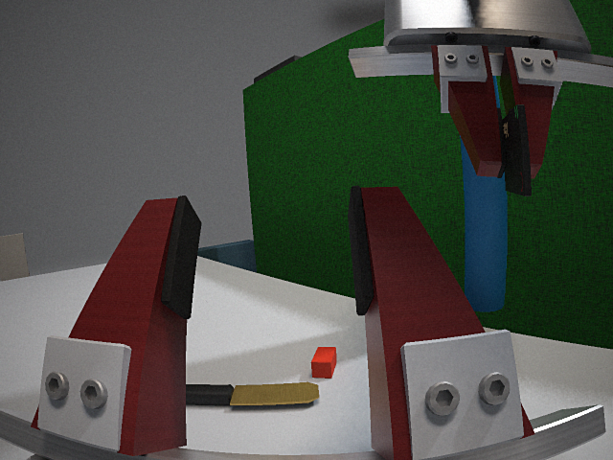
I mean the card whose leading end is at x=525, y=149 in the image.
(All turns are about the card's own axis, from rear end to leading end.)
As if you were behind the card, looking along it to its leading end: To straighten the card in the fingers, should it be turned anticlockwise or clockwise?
anticlockwise
